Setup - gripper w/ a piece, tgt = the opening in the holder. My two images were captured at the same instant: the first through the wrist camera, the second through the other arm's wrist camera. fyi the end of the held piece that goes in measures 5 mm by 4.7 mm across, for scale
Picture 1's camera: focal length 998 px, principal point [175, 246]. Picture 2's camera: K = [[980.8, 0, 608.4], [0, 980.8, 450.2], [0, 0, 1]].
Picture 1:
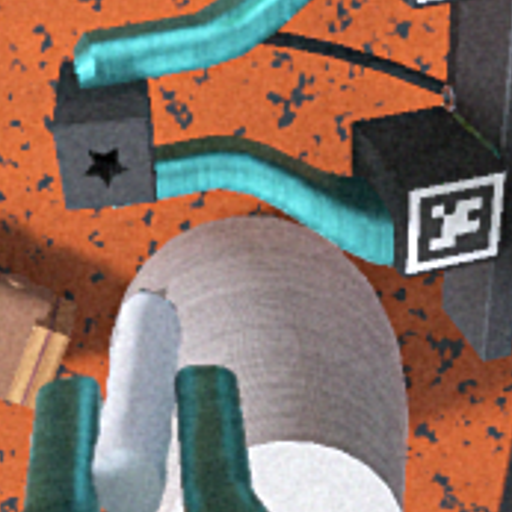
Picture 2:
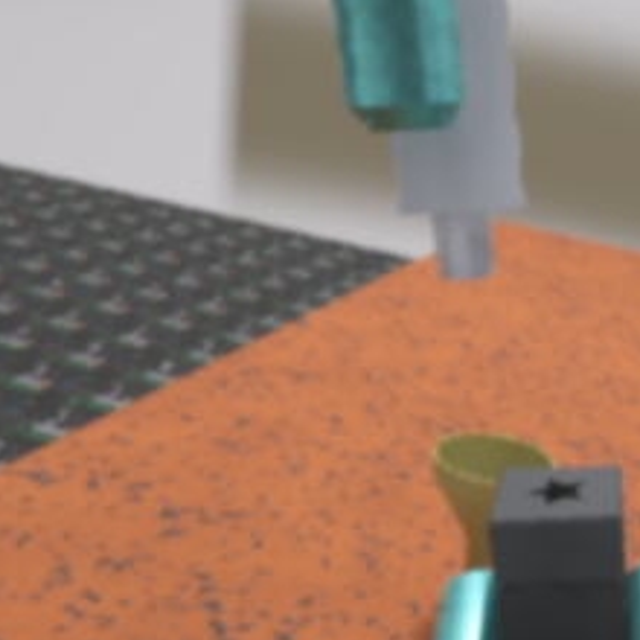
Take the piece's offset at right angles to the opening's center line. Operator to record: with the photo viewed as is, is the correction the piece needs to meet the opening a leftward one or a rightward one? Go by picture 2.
Rightward
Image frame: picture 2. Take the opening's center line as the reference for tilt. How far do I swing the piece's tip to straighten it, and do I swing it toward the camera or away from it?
7°, away from the camera
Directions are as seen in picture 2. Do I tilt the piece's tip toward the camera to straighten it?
No.
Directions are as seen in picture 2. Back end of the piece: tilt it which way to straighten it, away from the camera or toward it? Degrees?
Toward the camera, 7°
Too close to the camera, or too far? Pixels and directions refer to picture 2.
Too close.
